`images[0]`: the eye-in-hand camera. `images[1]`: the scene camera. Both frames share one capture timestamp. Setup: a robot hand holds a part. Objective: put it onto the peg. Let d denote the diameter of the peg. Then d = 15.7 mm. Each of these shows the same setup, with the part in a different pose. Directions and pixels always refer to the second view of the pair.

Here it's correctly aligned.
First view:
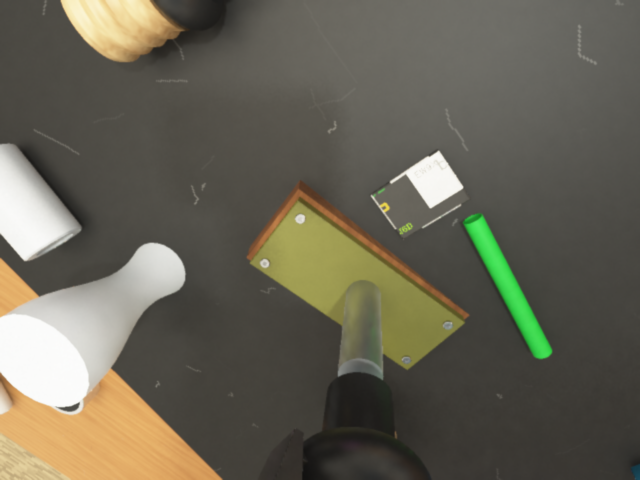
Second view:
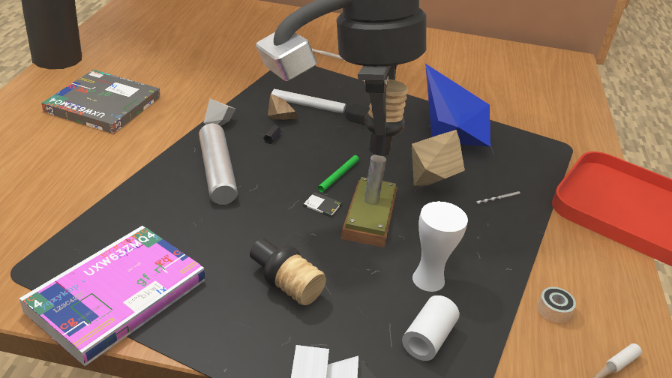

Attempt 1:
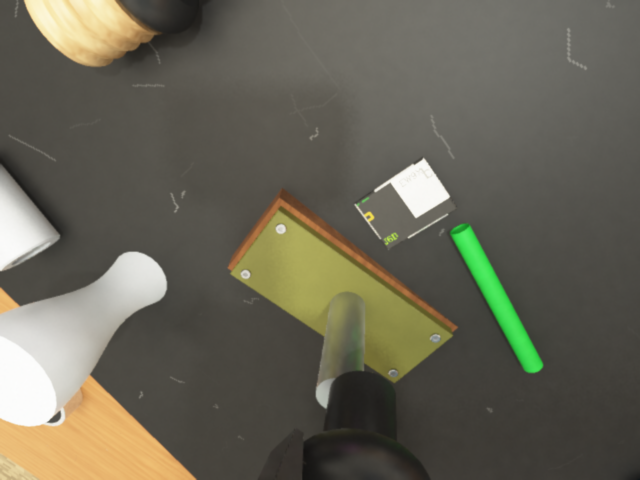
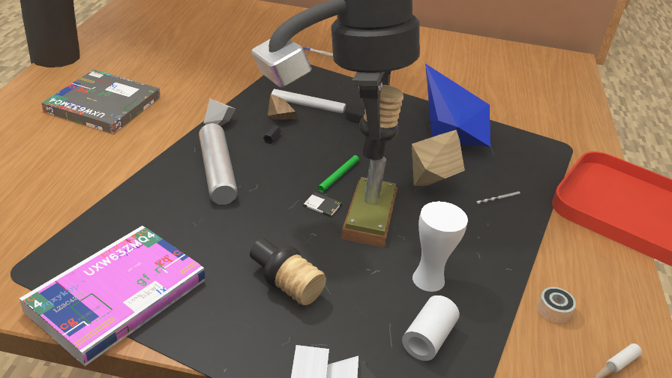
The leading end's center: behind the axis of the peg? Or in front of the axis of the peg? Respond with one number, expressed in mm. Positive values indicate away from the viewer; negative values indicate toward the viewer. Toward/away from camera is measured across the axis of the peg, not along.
5
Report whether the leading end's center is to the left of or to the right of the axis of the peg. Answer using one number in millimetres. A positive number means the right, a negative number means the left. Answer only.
-6
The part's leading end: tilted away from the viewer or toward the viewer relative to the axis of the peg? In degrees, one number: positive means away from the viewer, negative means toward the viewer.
0
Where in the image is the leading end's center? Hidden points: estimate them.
(372, 154)
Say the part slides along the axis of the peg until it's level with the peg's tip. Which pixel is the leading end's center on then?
(372, 155)
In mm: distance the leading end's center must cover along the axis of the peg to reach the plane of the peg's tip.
1 mm

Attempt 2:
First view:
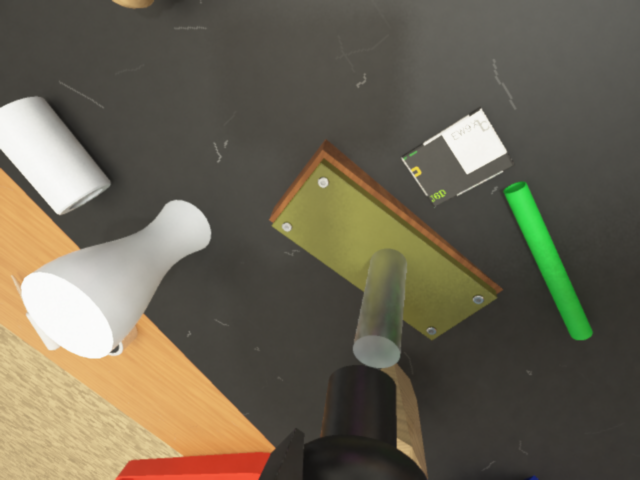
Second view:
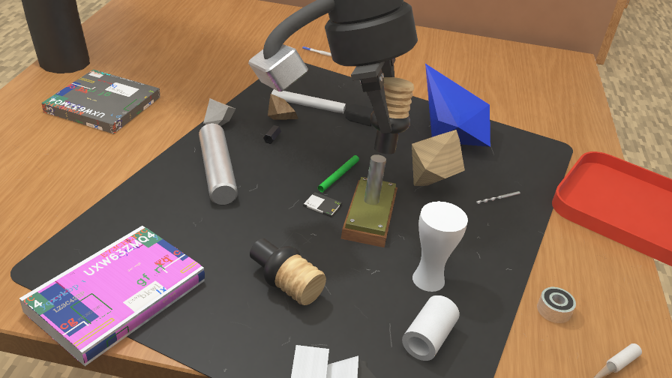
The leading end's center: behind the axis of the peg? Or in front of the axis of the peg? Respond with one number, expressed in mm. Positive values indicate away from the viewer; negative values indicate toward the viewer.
-1
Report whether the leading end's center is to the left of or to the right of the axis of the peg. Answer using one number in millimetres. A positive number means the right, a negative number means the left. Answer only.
5
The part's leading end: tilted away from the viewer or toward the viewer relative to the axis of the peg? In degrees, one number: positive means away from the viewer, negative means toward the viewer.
-6
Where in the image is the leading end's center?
(384, 149)
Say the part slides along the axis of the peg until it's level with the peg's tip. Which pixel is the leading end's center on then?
(383, 159)
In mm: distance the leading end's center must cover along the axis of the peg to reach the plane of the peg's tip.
11 mm
